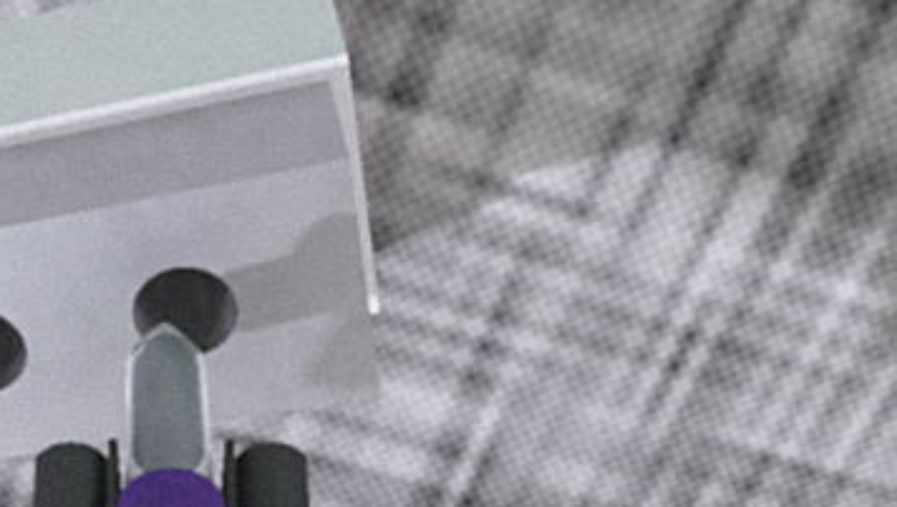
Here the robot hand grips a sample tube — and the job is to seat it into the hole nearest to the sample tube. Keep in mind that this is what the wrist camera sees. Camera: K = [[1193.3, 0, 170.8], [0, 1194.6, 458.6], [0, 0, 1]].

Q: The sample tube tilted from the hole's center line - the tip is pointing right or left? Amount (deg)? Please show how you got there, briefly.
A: Tip at (164, 331)
30 mm back along its center line: (169, 484)
If it were straight, that would be at (162, 493)
The difference has a component of 6.8 px right
At about 9.9 px/mm, that's 6.8 / 9.9 = 0.7 mm
Its tail end leans asin(0.7 / 30) = 1° that way, so its tip points left
Answer: left, 1°

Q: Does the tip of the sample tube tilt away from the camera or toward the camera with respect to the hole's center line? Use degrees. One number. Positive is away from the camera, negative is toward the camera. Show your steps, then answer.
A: Tip at (164, 331)
30 mm back along its center line: (169, 484)
If it were straight, that would be at (162, 493)
The difference has a component of 9.3 px toward the camera
At about 7.52 px/mm, that's 9.3 / 7.52 = 1.2 mm
Its tail end leans asin(1.2 / 30) = 2° that way, so its tip points away from the camera
Answer: +2

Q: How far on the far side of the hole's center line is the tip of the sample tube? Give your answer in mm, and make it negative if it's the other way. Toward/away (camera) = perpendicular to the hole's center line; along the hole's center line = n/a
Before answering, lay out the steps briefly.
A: Tip at (164, 331), hole at (185, 313)
Gap along the axis ≈ 2.1 mm
Pushed straight in, it lands at (164, 321)
Its miss has a component of 8.1 px away from the camera
Scale that way ≈ 6.98 px/mm
Offset = 8.1 / 6.98 = 1.2 mm
Answer: +1.2
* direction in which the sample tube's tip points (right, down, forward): [-0.02, -0.60, 0.80]
